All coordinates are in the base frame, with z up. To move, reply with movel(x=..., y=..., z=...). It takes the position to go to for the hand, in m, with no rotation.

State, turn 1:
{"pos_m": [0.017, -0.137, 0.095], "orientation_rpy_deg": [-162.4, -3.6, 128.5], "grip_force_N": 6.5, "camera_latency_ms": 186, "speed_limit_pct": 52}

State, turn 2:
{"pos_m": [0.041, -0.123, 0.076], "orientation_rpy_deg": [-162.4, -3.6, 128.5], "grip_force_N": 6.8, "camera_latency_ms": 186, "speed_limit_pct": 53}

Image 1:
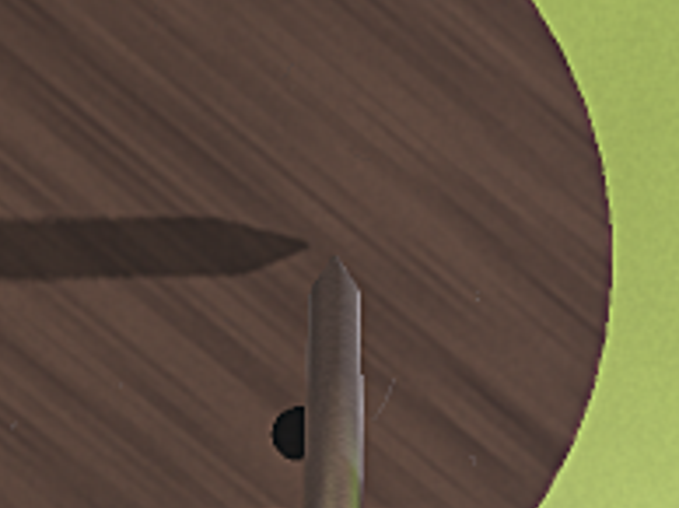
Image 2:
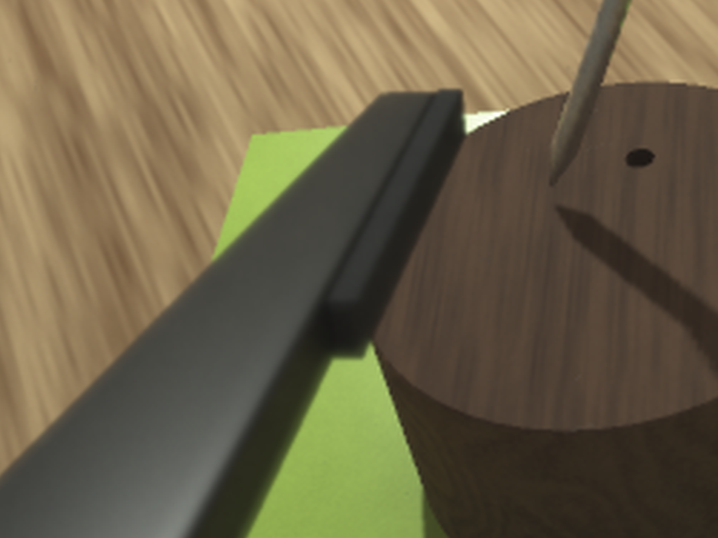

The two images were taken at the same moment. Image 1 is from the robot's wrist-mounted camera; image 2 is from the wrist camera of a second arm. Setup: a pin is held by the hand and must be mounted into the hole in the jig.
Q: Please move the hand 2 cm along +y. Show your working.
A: Now at [0.041, -0.123, 0.076]
Move by [0.000, 0.020, 0.000]
x: 0.041 + 0.000 = 0.041
y: -0.123 + 0.020 = -0.103
z: 0.076 + 0.000 = 0.076
=> movel(x=0.041, y=-0.103, z=0.076)
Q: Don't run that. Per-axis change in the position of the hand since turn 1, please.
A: [0.024, 0.014, -0.019]
